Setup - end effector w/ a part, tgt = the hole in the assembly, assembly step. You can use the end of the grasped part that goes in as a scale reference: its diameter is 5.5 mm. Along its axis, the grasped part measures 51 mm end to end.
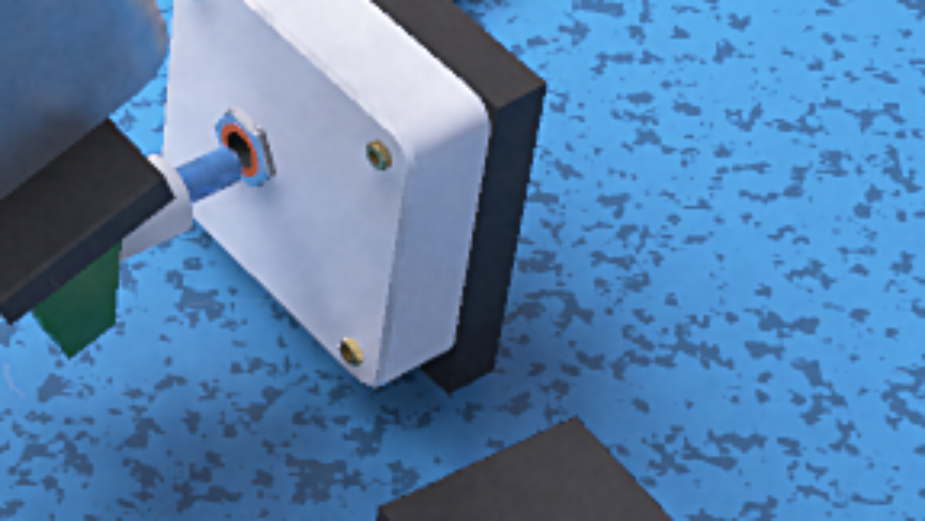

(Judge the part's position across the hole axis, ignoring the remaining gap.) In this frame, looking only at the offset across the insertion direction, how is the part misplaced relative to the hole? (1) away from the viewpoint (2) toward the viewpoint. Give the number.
2
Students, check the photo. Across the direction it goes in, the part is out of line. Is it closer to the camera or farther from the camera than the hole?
Closer
